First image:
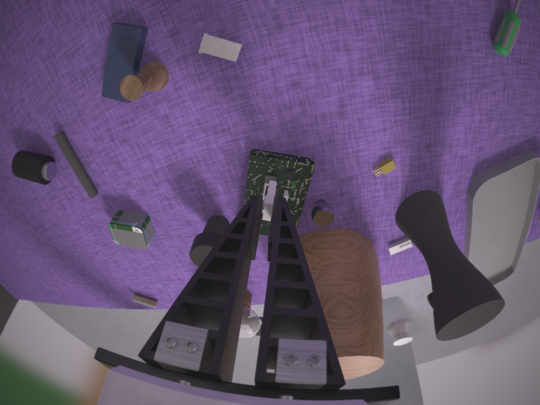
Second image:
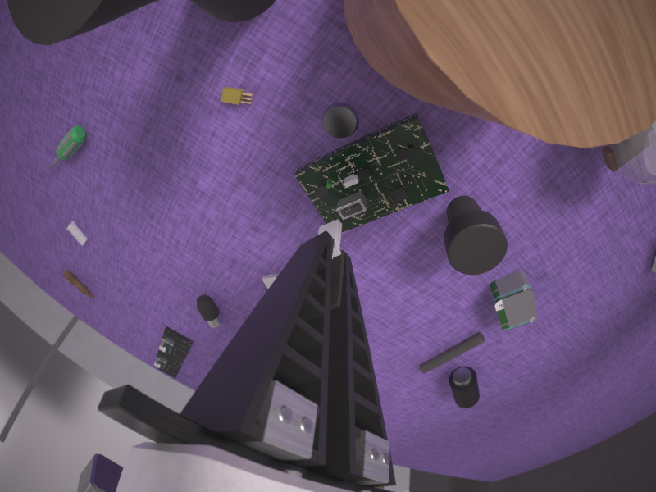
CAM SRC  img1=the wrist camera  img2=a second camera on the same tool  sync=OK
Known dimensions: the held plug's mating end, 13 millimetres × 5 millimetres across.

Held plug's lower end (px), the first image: [271, 187]
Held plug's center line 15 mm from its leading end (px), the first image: [269, 200]
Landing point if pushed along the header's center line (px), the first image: [272, 179]
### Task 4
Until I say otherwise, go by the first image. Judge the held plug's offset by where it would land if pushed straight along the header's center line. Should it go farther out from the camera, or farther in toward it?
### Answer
Farther out from the camera, 12.3 mm.
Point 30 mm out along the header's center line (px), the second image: [346, 238]
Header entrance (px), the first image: [268, 192]
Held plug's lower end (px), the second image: [330, 225]
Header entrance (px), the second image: [351, 210]
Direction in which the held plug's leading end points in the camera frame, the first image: [0.09, -0.63, 0.77]
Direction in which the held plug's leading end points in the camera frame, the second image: [0.09, -0.63, 0.77]
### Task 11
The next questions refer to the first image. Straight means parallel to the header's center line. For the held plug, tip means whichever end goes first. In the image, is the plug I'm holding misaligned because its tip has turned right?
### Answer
Yes
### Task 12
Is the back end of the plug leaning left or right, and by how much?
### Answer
Left, 3°
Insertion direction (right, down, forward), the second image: [0.13, -0.61, 0.78]
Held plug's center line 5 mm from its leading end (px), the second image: [329, 230]
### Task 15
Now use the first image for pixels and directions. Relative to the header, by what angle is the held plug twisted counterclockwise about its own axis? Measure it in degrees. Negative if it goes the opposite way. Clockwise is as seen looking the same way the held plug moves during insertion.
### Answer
-1
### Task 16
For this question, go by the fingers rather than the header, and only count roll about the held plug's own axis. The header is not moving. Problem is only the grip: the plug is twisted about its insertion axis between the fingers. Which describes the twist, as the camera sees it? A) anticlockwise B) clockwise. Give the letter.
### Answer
B
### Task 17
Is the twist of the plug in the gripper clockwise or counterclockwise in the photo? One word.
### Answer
clockwise
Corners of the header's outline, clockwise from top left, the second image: [339, 210], [359, 202], [363, 209], [343, 217]
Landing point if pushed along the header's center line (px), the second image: [333, 216]
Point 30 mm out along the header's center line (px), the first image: [266, 218]
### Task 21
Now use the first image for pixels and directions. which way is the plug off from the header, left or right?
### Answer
right
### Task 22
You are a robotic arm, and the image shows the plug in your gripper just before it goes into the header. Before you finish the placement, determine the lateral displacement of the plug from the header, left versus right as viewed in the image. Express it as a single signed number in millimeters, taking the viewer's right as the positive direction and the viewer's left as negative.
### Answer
+2.0 mm
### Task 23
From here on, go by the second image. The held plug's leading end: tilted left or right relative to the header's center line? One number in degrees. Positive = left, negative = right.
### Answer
3
